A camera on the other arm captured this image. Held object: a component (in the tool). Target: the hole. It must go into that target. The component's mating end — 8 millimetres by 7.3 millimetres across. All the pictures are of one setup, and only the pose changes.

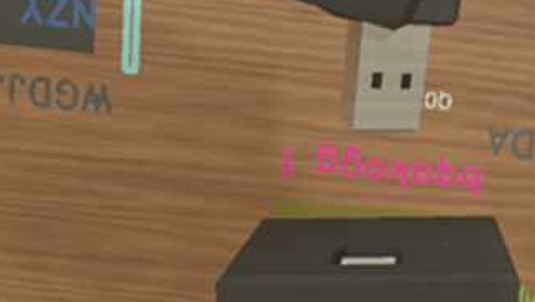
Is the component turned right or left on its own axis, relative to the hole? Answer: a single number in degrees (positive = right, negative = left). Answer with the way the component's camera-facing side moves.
25
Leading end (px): (373,122)

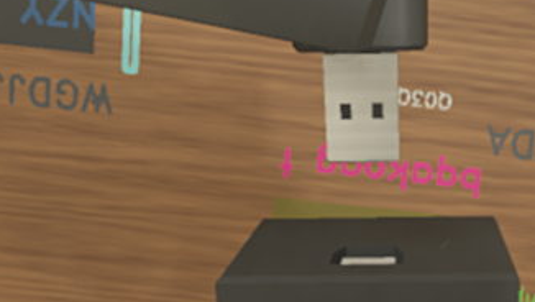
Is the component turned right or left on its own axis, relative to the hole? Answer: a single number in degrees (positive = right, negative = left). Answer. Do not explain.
0
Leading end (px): (365,157)

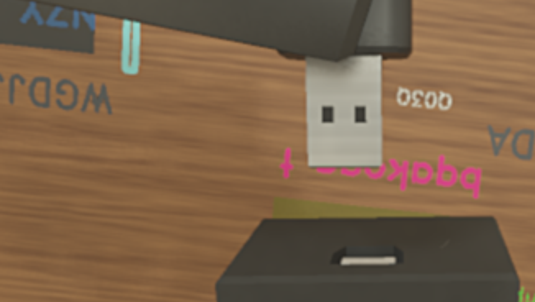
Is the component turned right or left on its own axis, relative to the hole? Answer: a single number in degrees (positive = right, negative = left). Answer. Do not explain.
0
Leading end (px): (347,166)

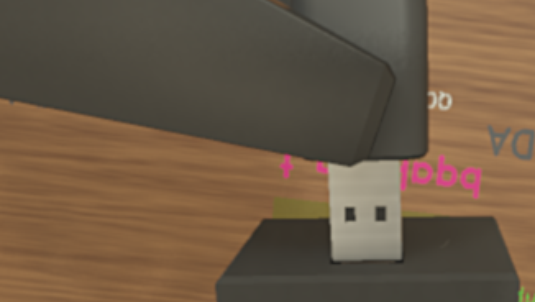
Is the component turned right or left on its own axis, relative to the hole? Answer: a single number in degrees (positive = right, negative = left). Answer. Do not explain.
0
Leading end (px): (368,253)

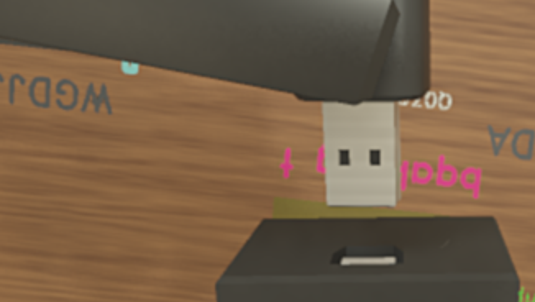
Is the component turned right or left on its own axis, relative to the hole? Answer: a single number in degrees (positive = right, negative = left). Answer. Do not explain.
-7
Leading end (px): (366,200)

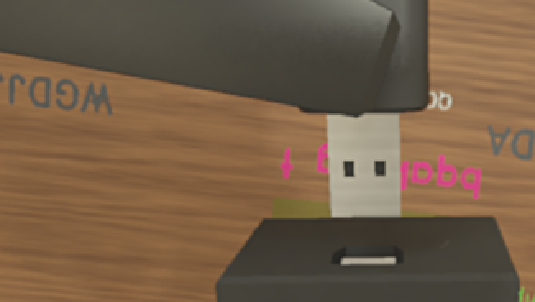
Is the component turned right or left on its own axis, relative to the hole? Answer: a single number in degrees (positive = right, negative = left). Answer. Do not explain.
0
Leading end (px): (367,211)

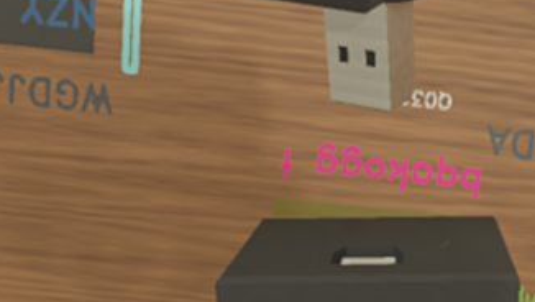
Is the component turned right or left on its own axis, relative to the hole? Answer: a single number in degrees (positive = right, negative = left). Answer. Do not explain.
-31
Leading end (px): (378,97)

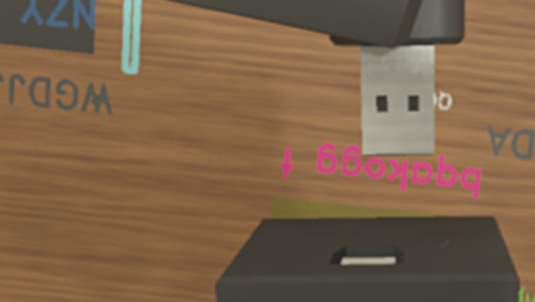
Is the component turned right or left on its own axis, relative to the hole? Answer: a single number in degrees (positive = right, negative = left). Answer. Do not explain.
1
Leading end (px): (398,152)
